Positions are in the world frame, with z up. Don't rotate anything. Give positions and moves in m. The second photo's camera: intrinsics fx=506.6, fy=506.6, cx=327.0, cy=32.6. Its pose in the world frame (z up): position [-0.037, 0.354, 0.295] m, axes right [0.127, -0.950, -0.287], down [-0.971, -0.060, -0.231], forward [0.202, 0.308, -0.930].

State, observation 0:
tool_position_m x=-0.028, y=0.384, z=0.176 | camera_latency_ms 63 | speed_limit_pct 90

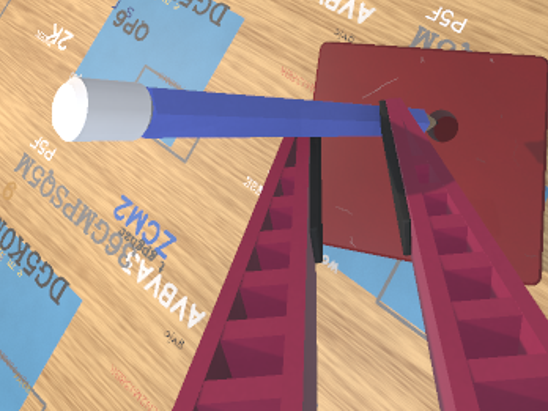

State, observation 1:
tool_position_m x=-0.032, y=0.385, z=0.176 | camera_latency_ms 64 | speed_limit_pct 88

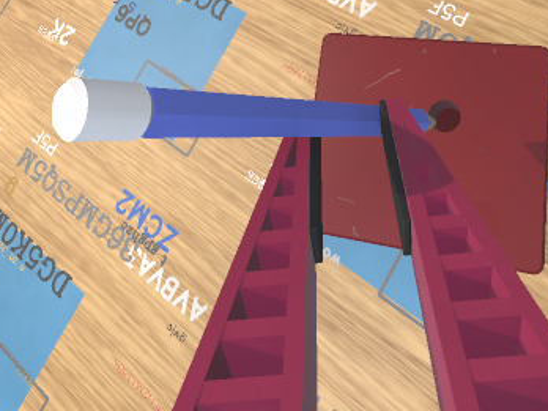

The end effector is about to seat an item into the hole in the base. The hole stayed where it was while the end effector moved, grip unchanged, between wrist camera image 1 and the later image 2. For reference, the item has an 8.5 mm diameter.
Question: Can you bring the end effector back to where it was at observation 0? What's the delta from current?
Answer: x=0.004, y=-0.001, z=0.000
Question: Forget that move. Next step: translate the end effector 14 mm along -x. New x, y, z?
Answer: x=-0.046, y=0.385, z=0.176
